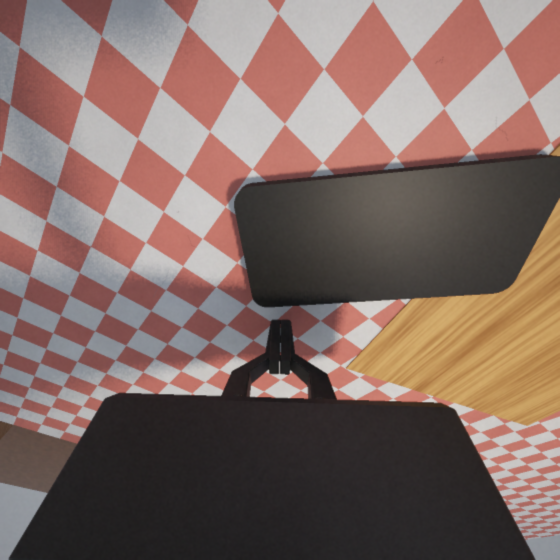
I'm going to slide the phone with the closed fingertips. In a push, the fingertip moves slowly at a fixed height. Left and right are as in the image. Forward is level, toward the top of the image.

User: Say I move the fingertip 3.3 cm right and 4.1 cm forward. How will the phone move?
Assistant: It slides, and turns clockwise by about 10° (seen from above).

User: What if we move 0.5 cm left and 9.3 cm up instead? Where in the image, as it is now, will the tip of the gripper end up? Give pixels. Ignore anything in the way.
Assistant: (259, 527)
